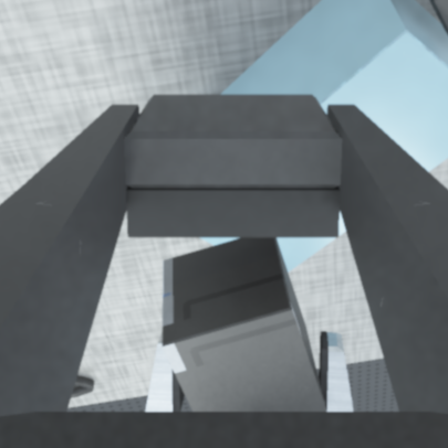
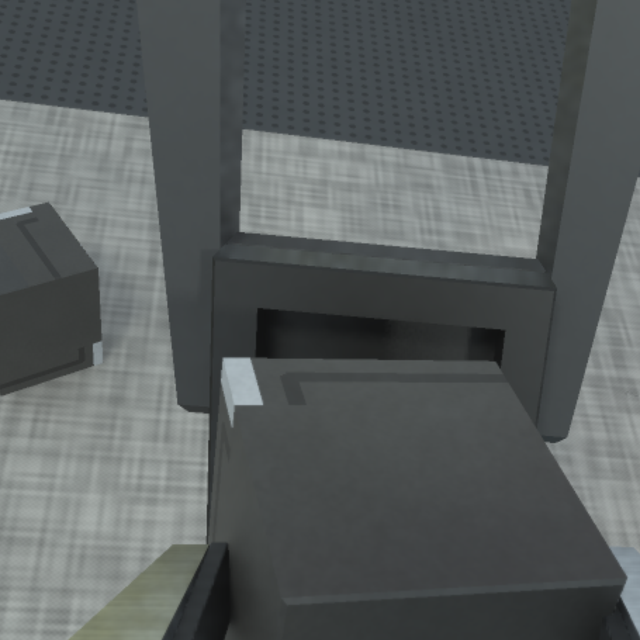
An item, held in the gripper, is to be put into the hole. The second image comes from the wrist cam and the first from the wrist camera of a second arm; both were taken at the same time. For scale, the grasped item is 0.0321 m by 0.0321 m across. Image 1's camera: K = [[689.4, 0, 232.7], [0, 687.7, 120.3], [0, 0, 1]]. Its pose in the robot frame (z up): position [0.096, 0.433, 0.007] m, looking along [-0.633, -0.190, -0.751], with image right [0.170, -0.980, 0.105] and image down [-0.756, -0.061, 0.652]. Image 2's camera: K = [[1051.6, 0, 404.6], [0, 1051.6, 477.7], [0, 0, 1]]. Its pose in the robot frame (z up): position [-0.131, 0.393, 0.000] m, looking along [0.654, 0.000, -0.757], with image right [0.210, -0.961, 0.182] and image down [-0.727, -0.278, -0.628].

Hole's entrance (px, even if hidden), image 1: (233, 203)
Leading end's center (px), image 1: (221, 281)
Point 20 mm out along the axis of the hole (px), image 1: (233, 276)
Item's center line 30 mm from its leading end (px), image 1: (253, 361)
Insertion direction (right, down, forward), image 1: [0.00, -0.98, -0.22]
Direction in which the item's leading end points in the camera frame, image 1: [-0.28, -0.84, -0.46]
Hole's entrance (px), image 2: (372, 436)
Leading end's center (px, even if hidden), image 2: (344, 469)
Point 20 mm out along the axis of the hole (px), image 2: (367, 489)
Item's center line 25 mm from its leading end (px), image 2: (395, 613)
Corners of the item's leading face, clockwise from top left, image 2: (226, 359), (489, 362), (439, 558), (208, 570)
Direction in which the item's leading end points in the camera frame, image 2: [-0.26, -0.61, 0.75]
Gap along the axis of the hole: 20.4 mm
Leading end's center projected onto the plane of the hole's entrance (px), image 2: (352, 417)
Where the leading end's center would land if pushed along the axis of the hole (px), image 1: (221, 206)
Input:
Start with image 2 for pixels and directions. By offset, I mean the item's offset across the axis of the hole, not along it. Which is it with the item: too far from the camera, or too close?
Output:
Too close to the camera, 2.4 mm.
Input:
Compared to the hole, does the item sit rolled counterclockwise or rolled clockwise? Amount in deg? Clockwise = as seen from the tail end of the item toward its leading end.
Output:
Clockwise, 3°
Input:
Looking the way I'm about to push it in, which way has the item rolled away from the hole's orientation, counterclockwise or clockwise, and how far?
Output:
Clockwise, 3°.
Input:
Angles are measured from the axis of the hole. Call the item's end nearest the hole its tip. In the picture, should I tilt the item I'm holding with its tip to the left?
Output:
No
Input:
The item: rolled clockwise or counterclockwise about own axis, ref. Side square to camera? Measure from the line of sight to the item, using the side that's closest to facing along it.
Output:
Clockwise
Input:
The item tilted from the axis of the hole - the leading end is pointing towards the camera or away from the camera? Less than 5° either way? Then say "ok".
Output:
Towards
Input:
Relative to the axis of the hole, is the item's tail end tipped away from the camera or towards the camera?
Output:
Away
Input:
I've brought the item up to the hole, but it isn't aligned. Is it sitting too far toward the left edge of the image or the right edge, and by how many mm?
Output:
The left edge, 3.1 mm
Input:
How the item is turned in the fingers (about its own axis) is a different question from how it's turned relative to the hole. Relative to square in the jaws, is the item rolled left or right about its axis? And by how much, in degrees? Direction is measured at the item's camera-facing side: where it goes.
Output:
Right, 10°
